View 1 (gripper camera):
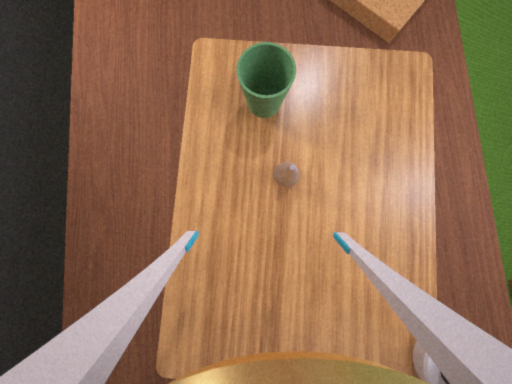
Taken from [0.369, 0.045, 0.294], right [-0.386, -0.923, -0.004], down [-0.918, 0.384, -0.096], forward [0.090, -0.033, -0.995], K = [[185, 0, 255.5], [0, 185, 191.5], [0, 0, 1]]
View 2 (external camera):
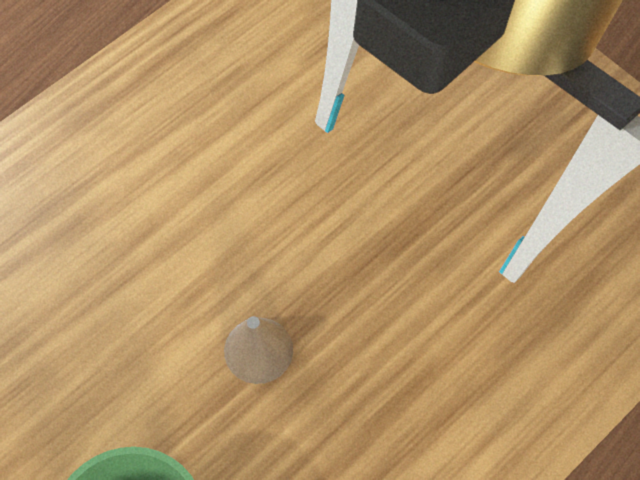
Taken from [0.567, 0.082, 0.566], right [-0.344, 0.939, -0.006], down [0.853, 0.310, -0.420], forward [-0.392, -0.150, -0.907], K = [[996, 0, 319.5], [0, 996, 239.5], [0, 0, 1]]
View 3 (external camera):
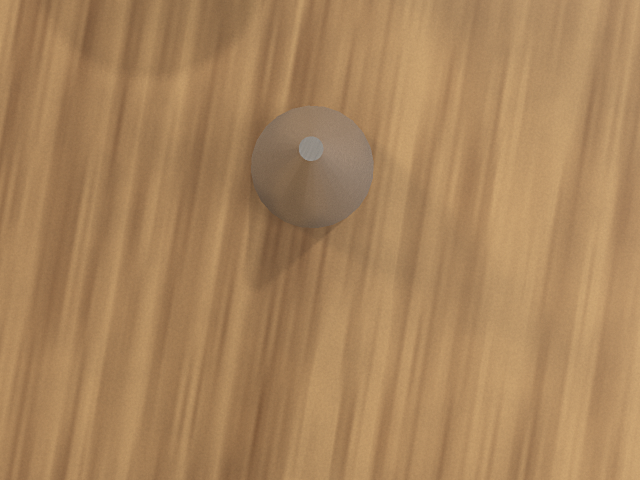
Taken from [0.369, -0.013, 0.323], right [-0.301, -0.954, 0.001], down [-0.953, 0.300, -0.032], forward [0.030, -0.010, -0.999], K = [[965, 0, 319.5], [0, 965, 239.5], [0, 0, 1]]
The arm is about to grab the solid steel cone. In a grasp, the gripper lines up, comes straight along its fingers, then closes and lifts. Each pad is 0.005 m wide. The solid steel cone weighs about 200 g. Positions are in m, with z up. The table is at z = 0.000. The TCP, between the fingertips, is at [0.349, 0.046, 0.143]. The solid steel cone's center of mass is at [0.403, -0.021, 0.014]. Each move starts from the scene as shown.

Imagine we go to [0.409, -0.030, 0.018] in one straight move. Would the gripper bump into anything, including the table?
No.

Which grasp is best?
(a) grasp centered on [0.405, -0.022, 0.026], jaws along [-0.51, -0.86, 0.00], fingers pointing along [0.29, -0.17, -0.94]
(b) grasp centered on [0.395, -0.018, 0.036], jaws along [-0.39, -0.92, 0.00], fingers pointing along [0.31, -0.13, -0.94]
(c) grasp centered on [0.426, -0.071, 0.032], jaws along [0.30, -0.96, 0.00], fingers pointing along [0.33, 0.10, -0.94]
(a)

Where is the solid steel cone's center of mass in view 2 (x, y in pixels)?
[257, 342]
